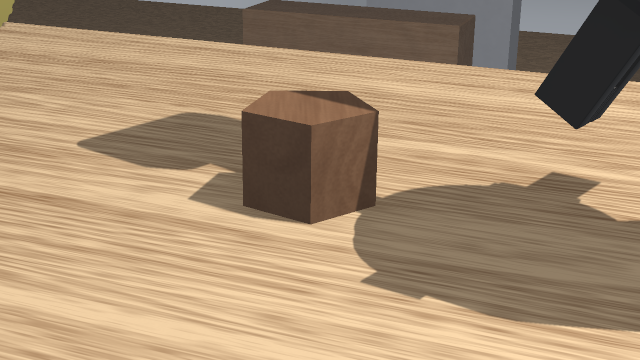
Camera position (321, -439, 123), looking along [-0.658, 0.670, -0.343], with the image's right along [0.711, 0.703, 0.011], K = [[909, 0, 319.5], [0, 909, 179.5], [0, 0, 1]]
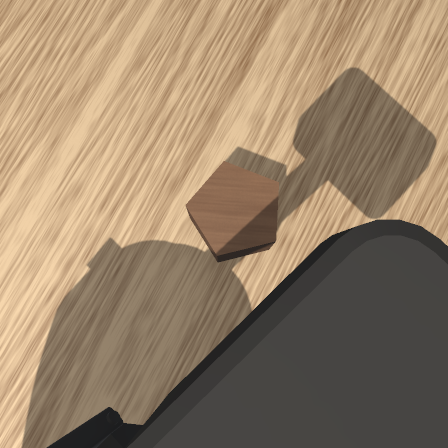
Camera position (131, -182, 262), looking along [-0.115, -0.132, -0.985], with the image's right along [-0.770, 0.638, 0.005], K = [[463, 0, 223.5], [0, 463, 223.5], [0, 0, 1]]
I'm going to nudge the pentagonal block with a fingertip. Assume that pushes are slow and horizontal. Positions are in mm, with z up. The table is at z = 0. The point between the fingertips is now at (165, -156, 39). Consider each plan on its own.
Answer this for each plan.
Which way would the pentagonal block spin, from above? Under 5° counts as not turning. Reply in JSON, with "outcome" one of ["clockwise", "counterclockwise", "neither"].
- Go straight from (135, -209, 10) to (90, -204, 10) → {"outcome": "counterclockwise"}
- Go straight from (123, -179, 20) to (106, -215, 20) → {"outcome": "clockwise"}
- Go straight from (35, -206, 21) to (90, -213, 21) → {"outcome": "neither"}
